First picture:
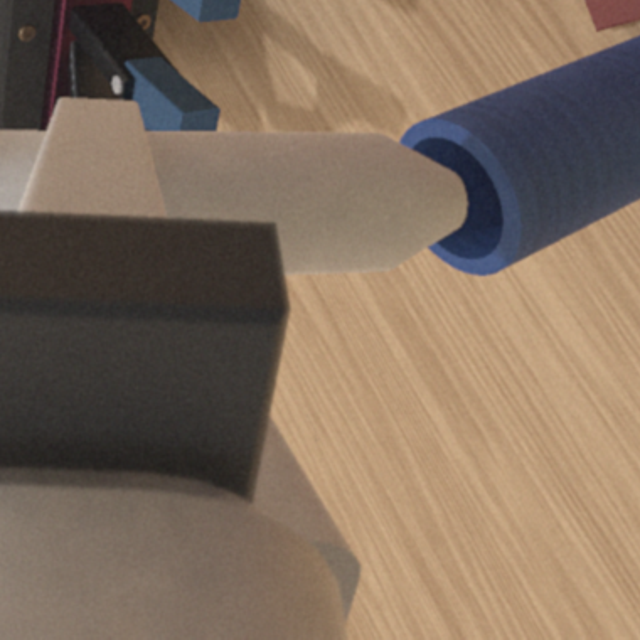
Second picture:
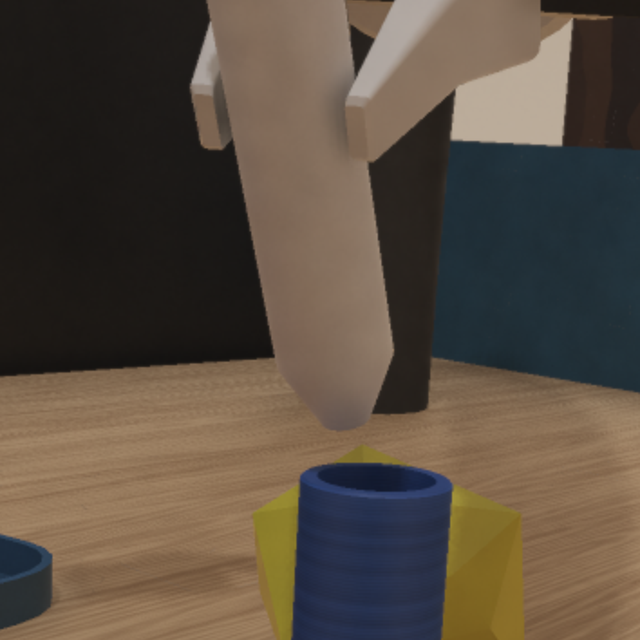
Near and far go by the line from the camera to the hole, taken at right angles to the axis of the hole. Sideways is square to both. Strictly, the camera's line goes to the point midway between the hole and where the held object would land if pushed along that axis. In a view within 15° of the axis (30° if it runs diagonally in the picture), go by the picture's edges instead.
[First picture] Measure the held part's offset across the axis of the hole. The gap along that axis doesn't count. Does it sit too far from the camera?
No.

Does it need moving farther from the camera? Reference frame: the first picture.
Yes.

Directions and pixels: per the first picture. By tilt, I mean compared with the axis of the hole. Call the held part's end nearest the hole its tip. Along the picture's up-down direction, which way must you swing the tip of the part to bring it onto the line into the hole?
Upward

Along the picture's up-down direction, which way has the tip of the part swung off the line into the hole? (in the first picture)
Downward

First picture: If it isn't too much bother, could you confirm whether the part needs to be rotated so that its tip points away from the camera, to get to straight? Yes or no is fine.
Yes
